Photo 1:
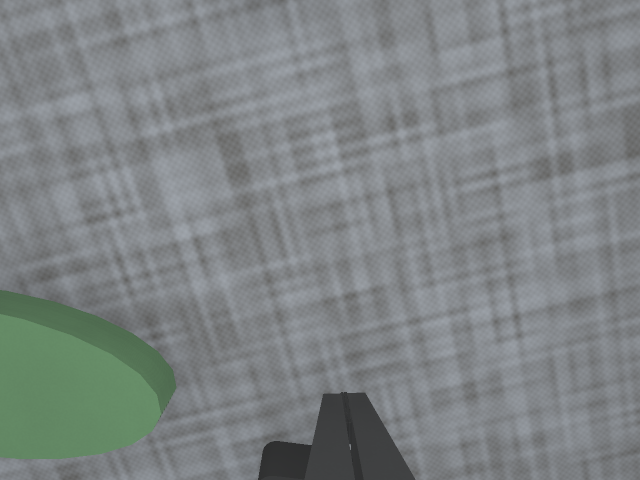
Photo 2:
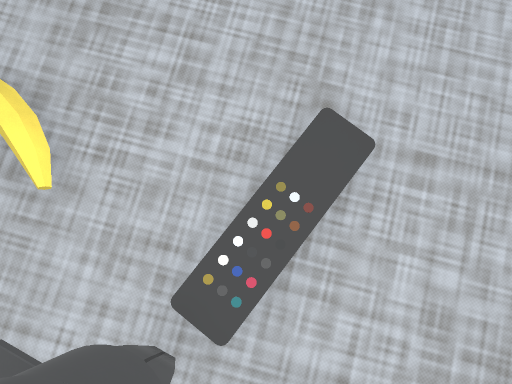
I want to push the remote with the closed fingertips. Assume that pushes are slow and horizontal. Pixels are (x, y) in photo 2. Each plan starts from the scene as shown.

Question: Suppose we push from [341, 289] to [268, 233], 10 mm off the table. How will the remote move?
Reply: It slides, and turns clockwise by about 15° (seen from above).

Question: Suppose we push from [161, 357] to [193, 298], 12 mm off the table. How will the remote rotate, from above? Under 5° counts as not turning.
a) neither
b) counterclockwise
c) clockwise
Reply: a

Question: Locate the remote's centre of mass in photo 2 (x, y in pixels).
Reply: [276, 221]

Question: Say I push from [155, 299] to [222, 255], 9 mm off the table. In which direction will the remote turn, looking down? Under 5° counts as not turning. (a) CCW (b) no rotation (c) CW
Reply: a

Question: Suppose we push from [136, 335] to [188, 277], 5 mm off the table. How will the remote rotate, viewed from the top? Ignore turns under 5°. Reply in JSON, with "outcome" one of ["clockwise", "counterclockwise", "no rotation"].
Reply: {"outcome": "no rotation"}

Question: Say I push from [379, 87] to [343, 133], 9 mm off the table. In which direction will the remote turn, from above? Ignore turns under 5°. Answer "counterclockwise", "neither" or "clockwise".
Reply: neither

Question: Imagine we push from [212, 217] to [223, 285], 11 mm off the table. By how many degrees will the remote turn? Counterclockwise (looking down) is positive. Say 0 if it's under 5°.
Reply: 17

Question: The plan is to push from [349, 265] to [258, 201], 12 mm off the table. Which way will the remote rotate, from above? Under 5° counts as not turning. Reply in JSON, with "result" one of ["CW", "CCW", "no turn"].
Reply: {"result": "CCW"}

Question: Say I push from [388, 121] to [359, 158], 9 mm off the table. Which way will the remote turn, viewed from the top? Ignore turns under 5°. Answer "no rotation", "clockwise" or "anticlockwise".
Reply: no rotation
